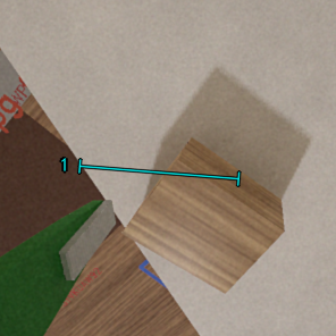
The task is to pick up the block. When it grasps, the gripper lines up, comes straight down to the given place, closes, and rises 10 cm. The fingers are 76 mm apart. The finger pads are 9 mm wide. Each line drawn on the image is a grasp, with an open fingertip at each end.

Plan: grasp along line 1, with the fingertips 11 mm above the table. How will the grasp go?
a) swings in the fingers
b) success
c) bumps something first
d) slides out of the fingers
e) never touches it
c
